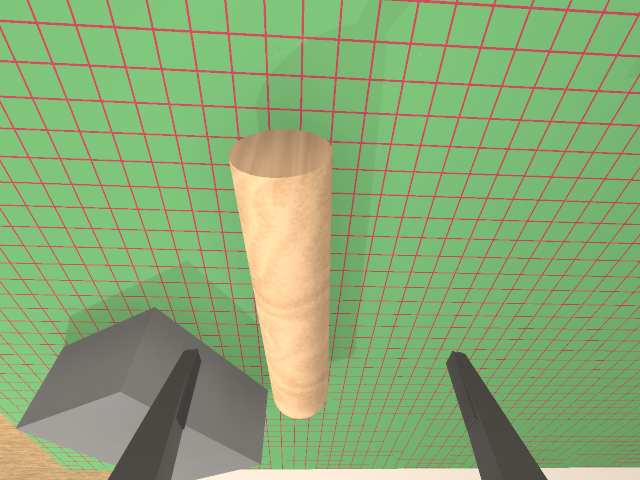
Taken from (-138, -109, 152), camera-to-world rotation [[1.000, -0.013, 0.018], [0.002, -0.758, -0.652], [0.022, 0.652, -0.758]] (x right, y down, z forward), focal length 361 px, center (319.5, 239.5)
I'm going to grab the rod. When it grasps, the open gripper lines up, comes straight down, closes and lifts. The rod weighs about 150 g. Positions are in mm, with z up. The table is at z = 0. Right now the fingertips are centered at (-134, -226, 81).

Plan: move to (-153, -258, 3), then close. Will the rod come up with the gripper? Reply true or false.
true

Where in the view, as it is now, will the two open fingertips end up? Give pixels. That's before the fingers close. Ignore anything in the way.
(210, 264) and (365, 267)

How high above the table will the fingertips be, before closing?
3 mm

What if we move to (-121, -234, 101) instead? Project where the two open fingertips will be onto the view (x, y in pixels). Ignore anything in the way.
(229, 421) and (495, 421)

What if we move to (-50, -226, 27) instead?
(404, 249) and (587, 253)
